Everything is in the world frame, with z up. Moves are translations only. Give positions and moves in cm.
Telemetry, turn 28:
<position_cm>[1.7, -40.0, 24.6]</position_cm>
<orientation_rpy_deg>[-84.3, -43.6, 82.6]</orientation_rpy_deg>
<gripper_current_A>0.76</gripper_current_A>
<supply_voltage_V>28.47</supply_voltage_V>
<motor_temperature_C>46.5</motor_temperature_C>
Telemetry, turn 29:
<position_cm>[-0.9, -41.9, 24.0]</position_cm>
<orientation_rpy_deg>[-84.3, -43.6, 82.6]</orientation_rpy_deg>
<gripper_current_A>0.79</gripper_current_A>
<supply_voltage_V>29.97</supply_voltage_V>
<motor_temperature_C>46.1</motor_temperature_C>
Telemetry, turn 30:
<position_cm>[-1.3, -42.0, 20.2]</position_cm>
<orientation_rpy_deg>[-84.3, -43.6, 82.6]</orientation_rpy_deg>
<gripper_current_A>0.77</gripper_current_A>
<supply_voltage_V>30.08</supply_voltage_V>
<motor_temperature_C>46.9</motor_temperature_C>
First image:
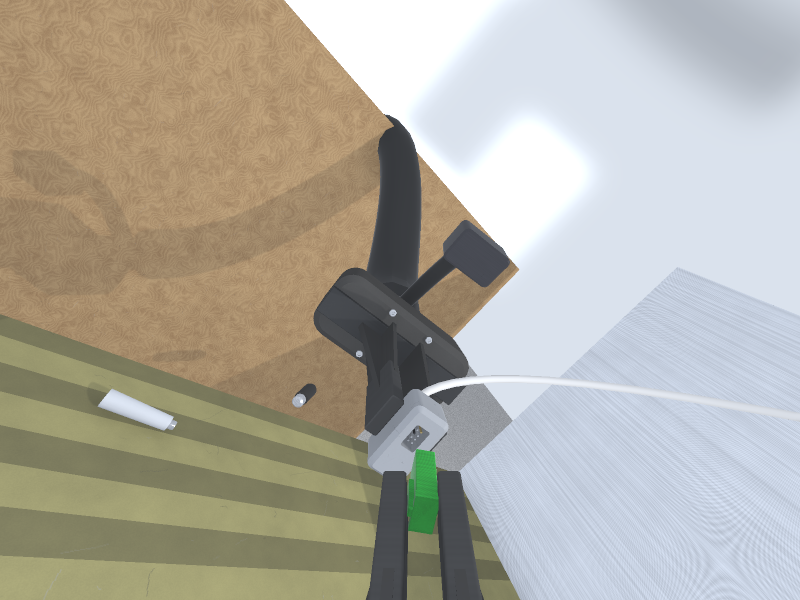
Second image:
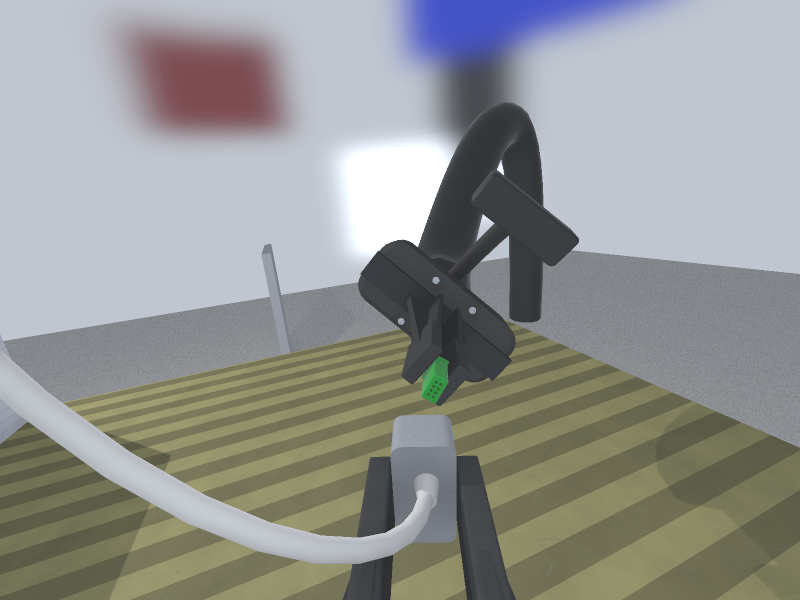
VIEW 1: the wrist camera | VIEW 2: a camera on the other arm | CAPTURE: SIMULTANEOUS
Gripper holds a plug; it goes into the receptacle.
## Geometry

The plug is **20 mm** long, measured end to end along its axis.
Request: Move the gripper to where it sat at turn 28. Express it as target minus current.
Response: [3.0, 2.0, 4.4]
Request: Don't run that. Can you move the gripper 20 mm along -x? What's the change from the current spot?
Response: [-2.0, 0.0, 0.0]
